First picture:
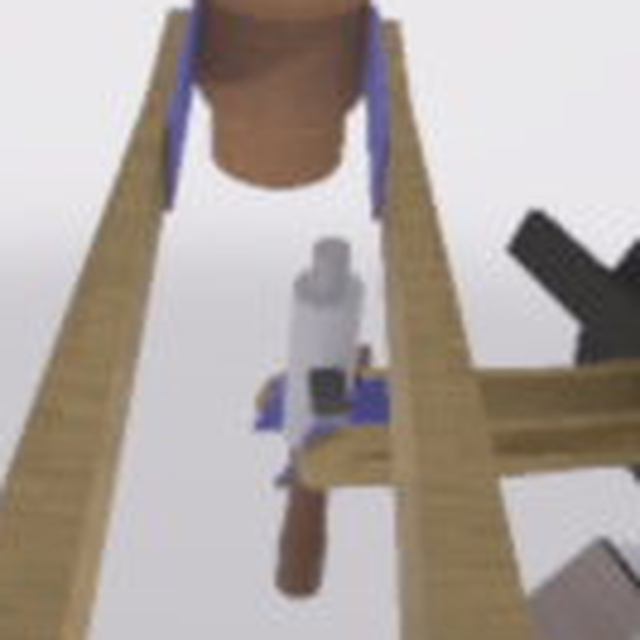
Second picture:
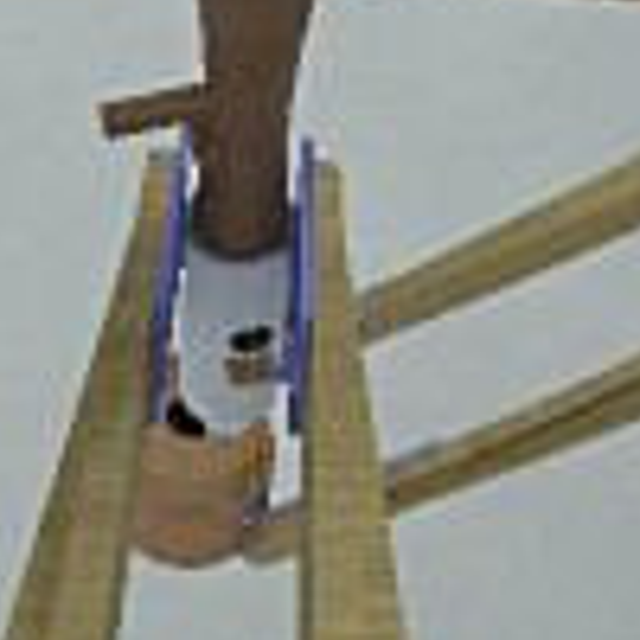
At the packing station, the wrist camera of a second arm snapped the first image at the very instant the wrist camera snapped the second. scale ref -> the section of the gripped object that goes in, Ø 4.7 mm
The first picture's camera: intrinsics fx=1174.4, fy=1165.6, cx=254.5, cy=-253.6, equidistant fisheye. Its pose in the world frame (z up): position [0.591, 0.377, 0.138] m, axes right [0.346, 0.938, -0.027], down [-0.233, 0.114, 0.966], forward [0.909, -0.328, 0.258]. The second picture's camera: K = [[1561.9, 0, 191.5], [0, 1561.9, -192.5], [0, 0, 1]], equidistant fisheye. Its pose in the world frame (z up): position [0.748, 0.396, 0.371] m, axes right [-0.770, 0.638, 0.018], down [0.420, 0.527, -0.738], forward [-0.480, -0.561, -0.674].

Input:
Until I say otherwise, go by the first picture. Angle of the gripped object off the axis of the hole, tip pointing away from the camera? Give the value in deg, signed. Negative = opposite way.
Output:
0.0

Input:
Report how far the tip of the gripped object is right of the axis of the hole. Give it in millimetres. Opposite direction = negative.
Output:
7.5

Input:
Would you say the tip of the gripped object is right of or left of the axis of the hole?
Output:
Right
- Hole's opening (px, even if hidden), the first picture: (276, 151)
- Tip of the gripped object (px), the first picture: (332, 247)
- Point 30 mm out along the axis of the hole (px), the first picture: (266, 333)
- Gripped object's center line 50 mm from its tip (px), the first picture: (308, 493)
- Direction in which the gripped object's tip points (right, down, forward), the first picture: [0.03, -0.97, -0.26]
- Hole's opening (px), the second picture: (192, 415)
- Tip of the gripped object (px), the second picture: (225, 415)
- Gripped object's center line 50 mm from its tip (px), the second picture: (247, 108)
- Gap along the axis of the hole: 14.2 mm
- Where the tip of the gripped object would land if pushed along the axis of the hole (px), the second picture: (221, 473)
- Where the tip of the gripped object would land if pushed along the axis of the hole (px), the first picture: (340, 155)
